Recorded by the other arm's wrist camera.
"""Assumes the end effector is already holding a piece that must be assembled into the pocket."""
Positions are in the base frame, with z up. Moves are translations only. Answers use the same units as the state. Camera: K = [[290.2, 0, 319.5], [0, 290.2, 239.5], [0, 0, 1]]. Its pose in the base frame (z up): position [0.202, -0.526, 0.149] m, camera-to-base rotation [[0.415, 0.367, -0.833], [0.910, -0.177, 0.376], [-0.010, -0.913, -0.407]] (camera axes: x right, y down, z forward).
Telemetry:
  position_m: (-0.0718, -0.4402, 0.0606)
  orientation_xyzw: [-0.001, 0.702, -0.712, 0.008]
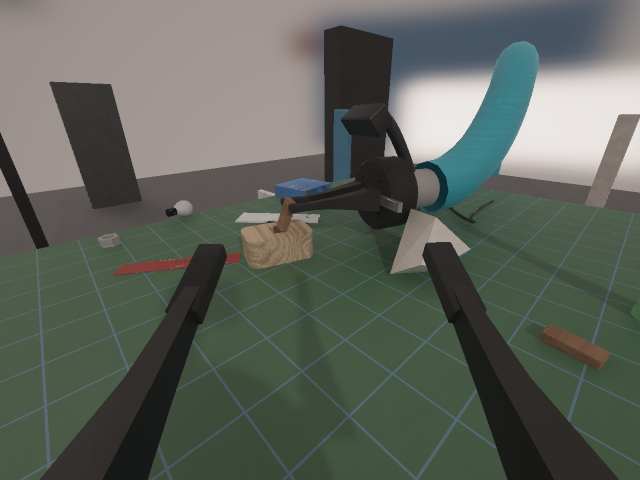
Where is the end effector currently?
(-0.0718, -0.4402, 0.0606)
